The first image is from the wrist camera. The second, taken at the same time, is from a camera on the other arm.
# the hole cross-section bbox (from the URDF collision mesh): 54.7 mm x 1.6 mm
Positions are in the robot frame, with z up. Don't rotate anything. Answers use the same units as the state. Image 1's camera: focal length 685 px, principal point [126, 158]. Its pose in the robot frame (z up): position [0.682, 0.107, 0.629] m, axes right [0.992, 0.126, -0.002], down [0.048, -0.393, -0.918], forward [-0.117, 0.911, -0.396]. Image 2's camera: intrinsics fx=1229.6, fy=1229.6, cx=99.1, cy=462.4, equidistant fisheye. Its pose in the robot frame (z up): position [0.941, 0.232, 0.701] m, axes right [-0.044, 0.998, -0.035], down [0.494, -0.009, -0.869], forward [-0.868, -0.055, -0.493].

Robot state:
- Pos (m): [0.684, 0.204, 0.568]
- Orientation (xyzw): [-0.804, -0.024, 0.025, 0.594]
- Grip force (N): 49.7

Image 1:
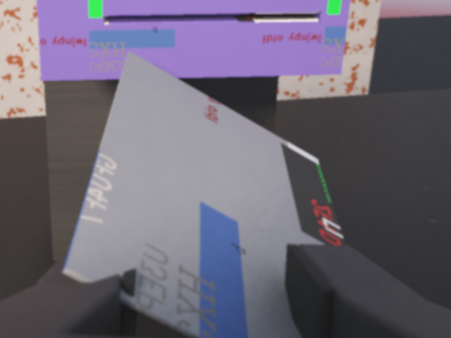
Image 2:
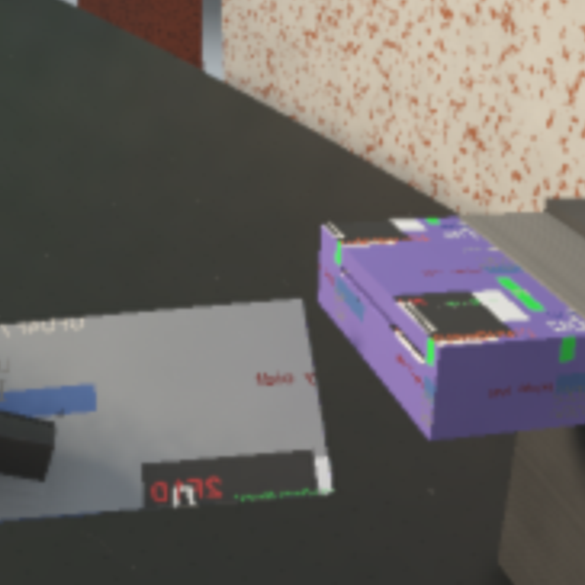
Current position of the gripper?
[0.684, 0.204, 0.568]

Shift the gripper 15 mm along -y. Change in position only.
[0.000, -0.015, 0.000]
